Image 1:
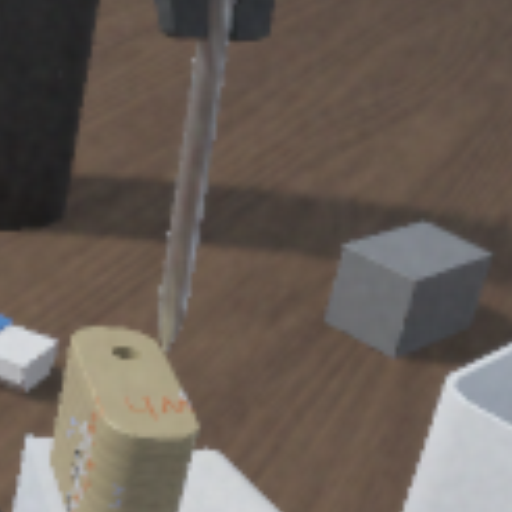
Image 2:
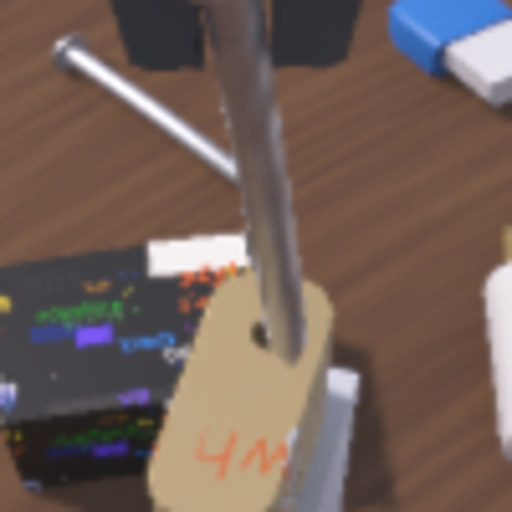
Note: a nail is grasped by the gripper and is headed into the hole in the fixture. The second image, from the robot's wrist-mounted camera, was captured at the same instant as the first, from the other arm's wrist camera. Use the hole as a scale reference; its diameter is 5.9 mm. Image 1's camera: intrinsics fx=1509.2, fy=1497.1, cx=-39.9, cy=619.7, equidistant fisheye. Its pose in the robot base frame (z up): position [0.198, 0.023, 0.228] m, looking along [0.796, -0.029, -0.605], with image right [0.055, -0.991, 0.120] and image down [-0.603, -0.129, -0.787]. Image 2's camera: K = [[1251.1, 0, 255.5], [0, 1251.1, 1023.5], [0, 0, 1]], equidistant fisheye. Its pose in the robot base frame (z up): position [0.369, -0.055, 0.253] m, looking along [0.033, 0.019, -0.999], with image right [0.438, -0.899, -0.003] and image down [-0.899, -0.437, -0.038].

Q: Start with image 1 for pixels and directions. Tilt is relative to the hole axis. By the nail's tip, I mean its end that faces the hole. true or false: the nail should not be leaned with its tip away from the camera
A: true
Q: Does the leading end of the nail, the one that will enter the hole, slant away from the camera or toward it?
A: away
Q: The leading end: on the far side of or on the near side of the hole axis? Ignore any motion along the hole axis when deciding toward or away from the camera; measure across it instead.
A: Near side
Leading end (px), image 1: [165, 351]
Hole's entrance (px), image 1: [126, 353]
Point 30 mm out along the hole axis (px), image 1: [153, 214]
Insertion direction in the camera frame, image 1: [-0.12, 0.79, 0.60]
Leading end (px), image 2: [292, 366]
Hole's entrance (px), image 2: [270, 333]
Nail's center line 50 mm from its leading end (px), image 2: [257, 145]
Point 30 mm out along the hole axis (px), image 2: [272, 205]
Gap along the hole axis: 4.8 mm
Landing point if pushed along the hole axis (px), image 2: [291, 384]
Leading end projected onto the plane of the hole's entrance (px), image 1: [160, 373]
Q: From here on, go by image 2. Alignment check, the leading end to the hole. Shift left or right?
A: Left
